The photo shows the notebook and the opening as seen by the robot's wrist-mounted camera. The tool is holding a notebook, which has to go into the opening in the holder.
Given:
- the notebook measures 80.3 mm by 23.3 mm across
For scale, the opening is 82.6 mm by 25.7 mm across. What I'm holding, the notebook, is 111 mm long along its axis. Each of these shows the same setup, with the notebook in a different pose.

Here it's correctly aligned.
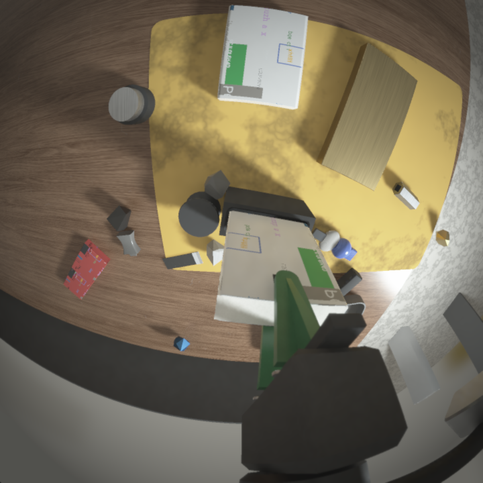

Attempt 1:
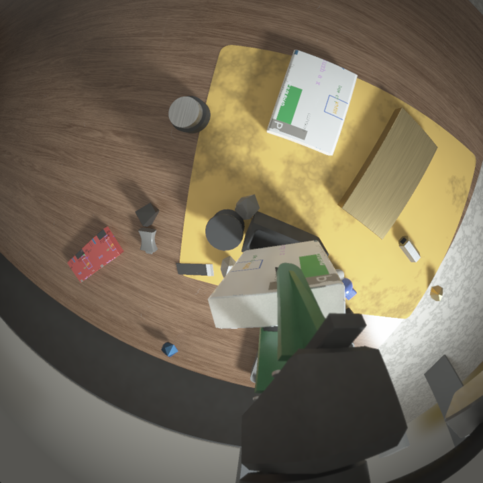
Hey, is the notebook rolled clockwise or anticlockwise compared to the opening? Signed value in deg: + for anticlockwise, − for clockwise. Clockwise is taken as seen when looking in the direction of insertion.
34
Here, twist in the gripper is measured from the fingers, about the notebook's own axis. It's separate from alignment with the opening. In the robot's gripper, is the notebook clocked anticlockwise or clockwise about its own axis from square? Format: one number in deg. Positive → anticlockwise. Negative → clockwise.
25
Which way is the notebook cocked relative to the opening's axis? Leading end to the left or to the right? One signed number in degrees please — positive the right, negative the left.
4
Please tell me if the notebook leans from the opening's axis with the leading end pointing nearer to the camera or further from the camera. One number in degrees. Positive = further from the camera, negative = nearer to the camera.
11
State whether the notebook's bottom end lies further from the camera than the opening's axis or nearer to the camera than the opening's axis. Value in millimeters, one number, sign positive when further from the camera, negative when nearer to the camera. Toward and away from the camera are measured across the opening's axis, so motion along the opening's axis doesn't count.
-4.4
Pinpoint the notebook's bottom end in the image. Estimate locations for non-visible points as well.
x=282, y=255
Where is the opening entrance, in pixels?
x=286, y=253
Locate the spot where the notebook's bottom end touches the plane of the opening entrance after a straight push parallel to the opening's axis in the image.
x=281, y=250
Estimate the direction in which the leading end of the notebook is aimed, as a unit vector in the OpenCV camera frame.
[0.20, -0.19, 0.96]

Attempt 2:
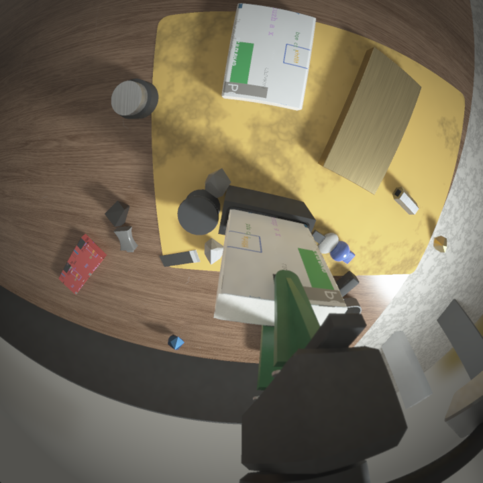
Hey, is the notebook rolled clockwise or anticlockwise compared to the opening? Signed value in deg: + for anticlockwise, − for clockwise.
0
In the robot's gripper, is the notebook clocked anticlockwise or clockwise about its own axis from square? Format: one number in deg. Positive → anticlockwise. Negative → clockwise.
-2
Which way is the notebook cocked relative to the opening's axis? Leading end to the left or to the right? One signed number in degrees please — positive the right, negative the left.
0
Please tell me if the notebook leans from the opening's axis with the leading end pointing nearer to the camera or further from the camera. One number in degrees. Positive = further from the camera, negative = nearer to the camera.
0
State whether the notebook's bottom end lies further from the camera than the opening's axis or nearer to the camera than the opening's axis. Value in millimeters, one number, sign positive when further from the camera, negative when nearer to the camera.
0.0
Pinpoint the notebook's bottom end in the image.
x=267, y=227
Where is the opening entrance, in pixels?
x=267, y=226
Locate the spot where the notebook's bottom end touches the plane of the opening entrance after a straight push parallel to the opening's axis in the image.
x=267, y=226
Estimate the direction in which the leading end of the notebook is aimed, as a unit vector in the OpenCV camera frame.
[0.00, -0.50, 0.87]

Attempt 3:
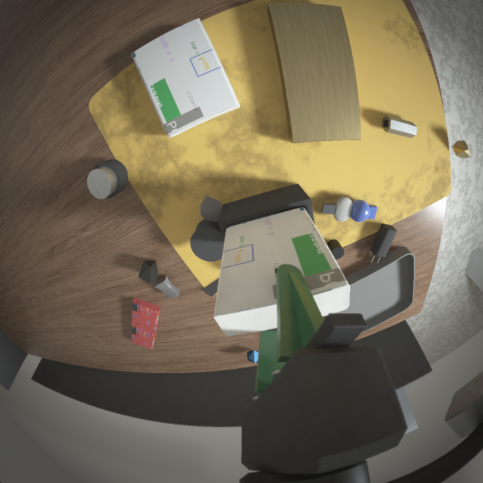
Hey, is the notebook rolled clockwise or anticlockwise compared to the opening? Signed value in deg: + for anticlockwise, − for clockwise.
0
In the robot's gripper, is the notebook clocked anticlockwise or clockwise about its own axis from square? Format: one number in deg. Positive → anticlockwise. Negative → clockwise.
28
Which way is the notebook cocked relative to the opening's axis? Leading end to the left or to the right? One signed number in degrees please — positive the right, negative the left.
0
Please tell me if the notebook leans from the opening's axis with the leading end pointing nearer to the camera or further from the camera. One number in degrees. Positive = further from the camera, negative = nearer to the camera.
0
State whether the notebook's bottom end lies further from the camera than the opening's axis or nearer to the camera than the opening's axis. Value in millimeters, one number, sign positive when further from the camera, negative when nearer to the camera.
-0.5
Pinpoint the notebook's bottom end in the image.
x=267, y=227
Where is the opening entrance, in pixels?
x=268, y=227
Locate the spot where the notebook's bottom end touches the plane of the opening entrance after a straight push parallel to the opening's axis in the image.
x=267, y=227
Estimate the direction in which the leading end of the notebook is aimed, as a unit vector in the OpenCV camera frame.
[0.01, -0.50, 0.87]

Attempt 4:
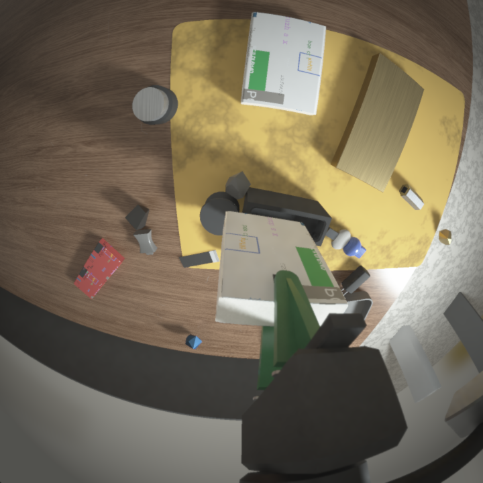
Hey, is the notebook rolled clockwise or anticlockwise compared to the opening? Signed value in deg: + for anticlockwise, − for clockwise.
0
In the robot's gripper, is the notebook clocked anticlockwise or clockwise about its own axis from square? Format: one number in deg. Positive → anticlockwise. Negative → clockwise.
0
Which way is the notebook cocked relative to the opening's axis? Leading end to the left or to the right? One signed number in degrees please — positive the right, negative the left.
-2
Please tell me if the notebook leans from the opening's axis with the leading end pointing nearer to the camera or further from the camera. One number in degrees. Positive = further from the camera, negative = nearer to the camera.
-1
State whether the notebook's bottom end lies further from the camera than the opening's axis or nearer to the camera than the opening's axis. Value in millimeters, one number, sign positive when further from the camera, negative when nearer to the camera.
-12.4
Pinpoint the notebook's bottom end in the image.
x=264, y=227
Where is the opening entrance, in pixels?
x=287, y=225
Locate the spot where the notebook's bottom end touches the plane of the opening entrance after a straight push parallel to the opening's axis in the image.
x=263, y=221
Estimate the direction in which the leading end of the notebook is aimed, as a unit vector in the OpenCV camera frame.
[-0.03, -0.50, 0.87]

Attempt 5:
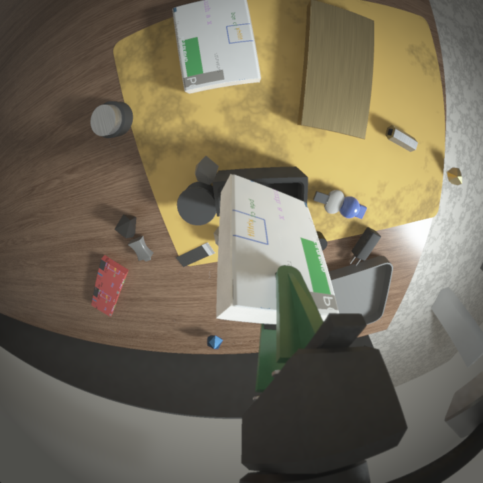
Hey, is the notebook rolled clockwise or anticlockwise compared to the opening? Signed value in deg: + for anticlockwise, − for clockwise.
-29
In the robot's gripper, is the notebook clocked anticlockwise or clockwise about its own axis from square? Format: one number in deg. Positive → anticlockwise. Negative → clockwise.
-14
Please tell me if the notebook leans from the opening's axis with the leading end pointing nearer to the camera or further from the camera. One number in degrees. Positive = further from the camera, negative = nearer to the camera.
-20
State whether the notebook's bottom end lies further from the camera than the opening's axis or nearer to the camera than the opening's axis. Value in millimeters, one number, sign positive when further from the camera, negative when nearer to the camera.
-4.0
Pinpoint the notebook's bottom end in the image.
x=266, y=198
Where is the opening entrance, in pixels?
x=261, y=196
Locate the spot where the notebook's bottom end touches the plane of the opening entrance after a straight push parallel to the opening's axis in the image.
x=264, y=192
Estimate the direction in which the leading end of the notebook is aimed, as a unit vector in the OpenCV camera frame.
[-0.04, -0.77, 0.64]

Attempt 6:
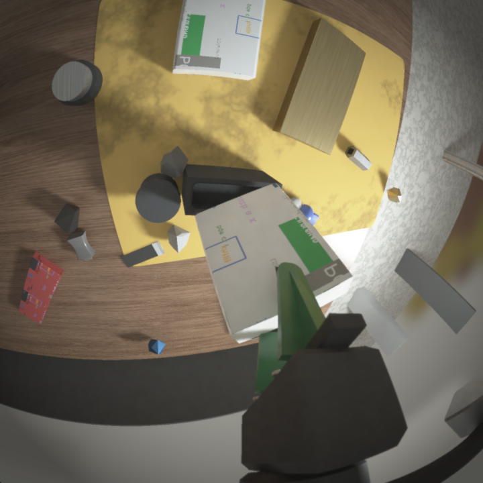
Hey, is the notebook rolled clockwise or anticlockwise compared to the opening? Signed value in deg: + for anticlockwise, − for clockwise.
28
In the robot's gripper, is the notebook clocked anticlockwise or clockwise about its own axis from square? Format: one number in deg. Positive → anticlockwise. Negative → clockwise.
28
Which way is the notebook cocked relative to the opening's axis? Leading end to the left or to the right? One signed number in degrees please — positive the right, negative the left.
-1
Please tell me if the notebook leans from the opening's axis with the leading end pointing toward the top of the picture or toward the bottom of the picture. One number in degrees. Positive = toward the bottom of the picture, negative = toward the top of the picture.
-10
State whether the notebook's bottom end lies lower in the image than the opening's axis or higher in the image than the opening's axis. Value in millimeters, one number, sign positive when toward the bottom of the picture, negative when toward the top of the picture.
3.8
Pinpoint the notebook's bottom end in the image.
x=239, y=207
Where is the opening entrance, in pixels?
x=235, y=198
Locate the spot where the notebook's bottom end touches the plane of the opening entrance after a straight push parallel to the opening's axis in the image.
x=235, y=202
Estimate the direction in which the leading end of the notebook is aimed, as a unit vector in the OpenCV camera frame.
[-0.32, -0.65, 0.68]

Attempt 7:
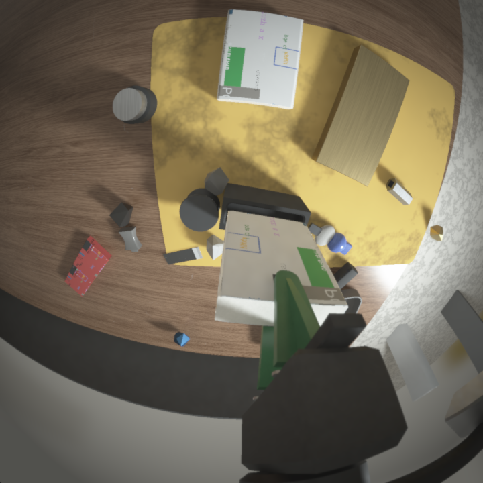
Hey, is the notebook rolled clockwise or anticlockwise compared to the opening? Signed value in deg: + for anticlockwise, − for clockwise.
0
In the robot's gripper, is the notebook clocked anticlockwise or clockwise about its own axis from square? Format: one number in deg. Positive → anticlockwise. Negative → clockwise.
0
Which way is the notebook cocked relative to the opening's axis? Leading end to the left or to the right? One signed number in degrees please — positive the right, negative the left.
0
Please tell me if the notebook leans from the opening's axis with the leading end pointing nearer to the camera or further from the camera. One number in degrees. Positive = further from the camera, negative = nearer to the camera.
0
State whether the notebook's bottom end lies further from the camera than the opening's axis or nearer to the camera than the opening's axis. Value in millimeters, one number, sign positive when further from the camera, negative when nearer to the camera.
0.1
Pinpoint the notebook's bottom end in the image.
x=266, y=227
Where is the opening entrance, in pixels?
x=265, y=220
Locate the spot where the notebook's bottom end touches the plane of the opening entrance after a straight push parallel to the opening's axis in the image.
x=265, y=220
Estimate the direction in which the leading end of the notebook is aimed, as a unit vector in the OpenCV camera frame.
[-0.01, -0.50, 0.87]
